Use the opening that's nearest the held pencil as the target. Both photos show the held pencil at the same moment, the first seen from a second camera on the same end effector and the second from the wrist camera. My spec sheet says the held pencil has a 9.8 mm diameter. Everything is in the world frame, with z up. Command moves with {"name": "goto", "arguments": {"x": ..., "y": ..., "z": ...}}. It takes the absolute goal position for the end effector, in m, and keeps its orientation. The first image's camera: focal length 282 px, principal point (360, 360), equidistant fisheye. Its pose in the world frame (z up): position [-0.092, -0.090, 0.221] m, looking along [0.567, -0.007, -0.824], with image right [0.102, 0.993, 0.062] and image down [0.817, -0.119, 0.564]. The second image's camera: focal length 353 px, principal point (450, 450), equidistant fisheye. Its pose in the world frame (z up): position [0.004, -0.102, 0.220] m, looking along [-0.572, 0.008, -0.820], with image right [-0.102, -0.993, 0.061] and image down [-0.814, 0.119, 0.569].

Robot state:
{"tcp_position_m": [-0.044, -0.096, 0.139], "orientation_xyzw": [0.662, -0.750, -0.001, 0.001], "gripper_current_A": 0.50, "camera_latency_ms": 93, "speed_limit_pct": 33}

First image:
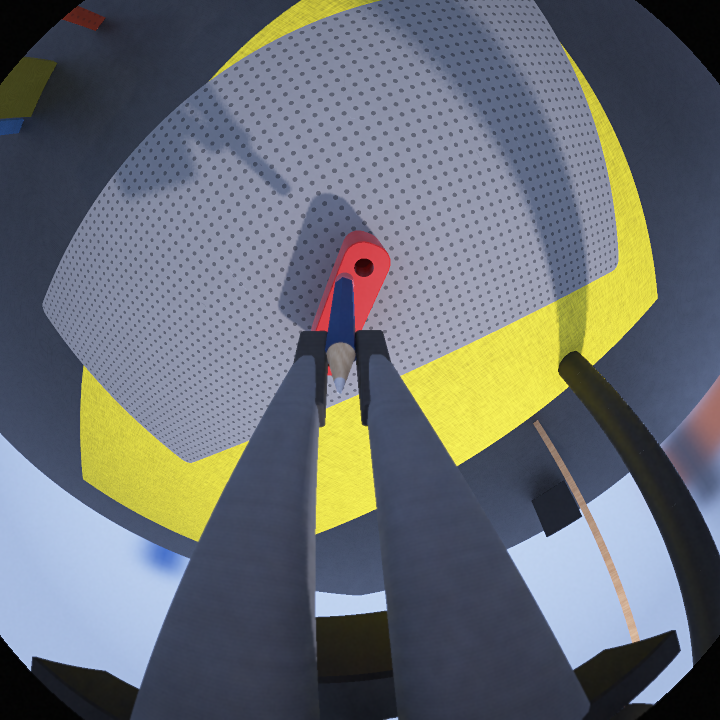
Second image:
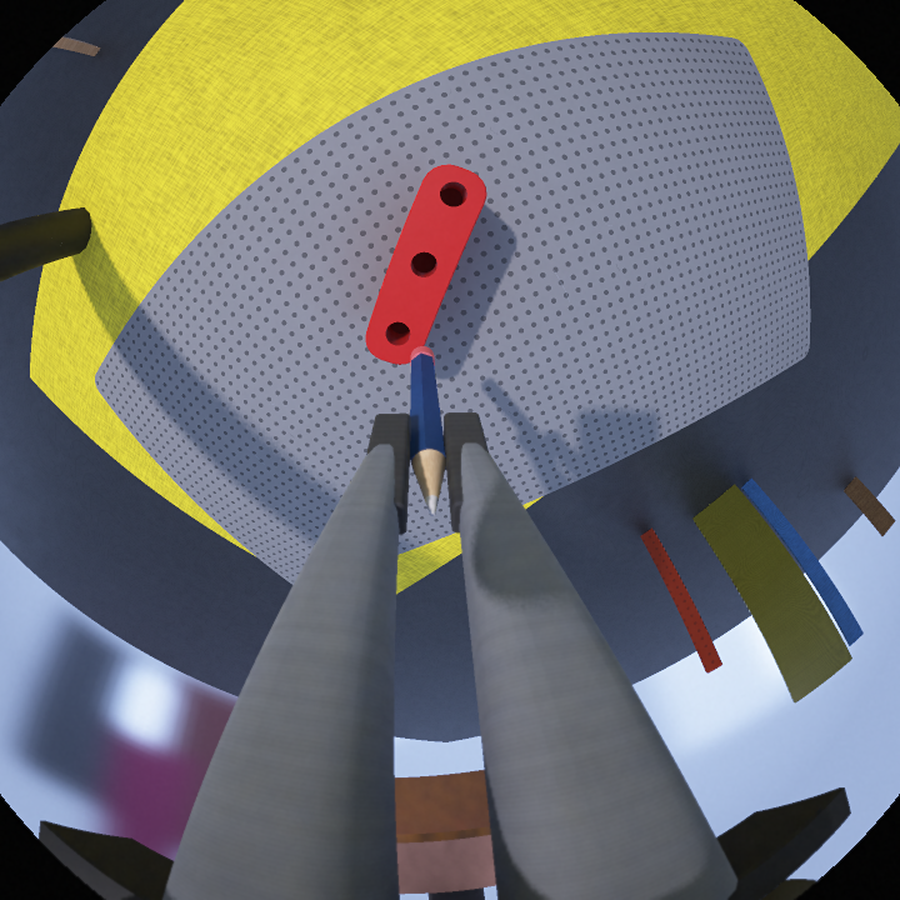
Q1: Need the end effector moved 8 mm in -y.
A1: {"name": "goto", "arguments": {"x": -0.044, "y": -0.104, "z": 0.139}}
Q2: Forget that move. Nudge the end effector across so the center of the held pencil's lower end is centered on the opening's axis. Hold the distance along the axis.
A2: {"name": "goto", "arguments": {"x": -0.041, "y": -0.084, "z": 0.139}}
